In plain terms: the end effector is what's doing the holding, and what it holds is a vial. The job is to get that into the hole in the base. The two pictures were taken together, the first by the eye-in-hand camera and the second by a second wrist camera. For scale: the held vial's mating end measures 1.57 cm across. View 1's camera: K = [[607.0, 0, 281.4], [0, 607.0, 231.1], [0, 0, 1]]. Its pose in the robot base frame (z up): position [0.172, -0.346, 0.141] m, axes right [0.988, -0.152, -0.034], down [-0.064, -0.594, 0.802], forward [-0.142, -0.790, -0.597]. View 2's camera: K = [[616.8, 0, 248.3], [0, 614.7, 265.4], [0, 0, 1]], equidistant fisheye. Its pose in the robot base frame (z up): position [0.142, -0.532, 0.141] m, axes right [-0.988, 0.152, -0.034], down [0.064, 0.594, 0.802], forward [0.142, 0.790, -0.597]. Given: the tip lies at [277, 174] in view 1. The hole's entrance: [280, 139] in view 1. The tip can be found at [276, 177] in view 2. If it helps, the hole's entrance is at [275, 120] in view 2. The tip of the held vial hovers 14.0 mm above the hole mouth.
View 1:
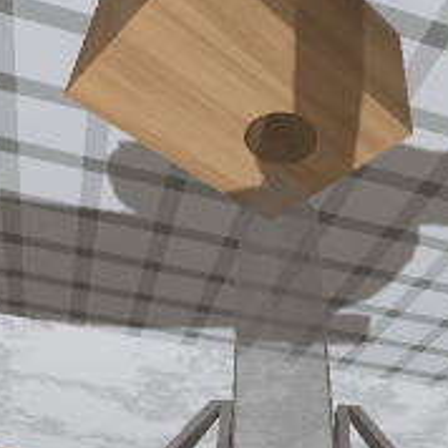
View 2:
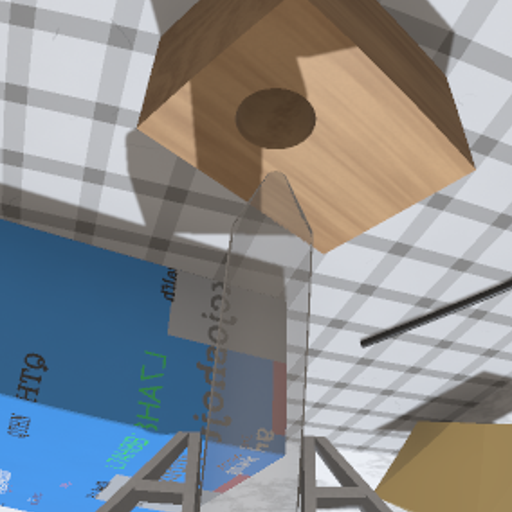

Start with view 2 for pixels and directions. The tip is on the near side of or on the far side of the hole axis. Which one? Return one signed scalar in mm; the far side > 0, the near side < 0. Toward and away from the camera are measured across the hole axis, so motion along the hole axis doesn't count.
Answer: +3.5

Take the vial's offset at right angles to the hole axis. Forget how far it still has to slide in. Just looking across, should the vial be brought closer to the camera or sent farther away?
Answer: closer

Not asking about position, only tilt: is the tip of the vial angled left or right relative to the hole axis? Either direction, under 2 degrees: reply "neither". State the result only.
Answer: right

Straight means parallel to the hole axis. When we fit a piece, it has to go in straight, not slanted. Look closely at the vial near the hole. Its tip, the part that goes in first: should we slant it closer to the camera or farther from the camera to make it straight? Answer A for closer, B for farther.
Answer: B

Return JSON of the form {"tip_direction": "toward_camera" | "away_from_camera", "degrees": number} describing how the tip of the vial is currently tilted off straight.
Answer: {"tip_direction": "toward_camera", "degrees": 6}
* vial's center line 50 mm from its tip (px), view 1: [281, 382]
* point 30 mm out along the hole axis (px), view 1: [275, 243]
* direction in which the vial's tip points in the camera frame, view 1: [-0.02, -0.74, 0.67]
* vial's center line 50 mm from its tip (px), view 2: [256, 416]
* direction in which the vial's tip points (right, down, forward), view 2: [0.09, -0.86, 0.51]
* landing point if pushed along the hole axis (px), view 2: [276, 132]
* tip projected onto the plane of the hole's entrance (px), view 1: [279, 129]

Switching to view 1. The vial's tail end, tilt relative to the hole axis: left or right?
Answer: right

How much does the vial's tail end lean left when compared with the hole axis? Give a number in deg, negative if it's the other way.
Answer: -3

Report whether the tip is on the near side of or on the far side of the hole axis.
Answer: near side

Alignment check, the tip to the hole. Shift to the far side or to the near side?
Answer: far side
